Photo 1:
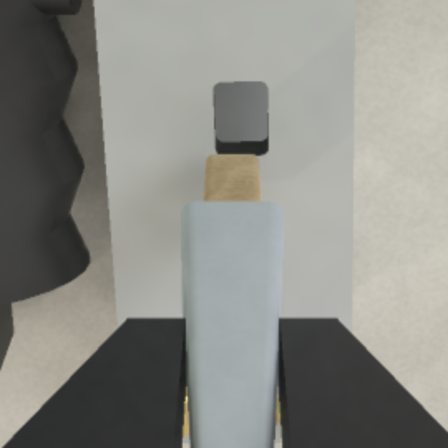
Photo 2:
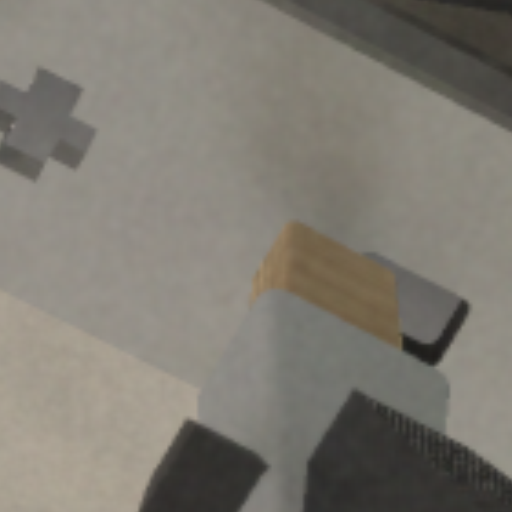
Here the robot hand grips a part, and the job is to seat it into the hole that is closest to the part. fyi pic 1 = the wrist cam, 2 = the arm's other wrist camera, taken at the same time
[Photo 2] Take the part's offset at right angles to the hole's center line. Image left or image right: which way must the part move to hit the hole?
Image right
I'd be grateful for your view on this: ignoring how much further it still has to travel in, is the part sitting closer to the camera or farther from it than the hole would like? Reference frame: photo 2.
closer
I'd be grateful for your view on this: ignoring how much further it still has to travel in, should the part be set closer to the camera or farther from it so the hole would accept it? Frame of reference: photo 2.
farther
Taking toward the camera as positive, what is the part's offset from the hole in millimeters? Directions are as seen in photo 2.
3.8 mm
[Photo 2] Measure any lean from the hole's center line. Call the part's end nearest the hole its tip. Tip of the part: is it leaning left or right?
Left.
